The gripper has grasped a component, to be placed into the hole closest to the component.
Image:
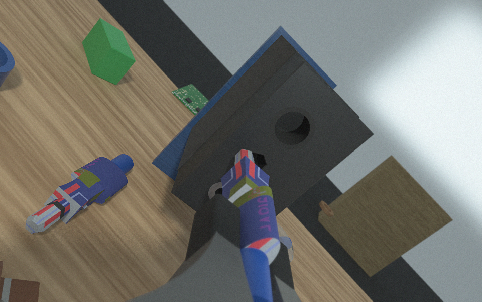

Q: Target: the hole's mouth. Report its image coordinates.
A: [255, 162]
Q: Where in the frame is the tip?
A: [244, 155]
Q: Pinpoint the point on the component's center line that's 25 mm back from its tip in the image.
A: [245, 189]
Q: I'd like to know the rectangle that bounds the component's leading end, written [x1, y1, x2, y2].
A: [237, 149, 251, 161]
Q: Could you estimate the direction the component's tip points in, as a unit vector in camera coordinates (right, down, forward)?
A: [-0.01, -0.42, 0.91]
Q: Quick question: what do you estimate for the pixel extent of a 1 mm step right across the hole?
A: 2.5
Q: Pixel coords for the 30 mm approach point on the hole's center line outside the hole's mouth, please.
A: [259, 205]
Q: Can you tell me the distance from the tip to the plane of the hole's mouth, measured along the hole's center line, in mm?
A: 2.5
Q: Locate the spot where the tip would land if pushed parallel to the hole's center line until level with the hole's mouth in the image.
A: [244, 152]
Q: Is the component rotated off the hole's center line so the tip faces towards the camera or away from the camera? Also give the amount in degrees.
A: 0 degrees
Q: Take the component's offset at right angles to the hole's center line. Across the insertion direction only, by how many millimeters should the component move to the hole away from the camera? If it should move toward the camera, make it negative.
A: +4.7 mm
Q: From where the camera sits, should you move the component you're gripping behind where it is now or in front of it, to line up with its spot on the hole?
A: Behind
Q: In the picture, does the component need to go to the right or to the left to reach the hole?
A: It needs to go to the right.
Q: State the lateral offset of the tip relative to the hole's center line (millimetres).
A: 6.3
